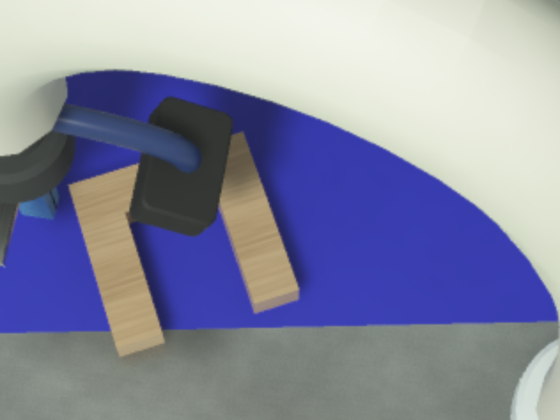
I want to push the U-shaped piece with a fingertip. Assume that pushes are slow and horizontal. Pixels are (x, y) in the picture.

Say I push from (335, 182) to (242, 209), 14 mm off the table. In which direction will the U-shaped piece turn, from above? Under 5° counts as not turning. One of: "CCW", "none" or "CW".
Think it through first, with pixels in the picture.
In the picture, it goes mostly left.
The center of mass is at (178, 229).
The push's line passes through the center of mass.
Pushing left, through the center of mass, slides it with almost no turn.
Answer: none
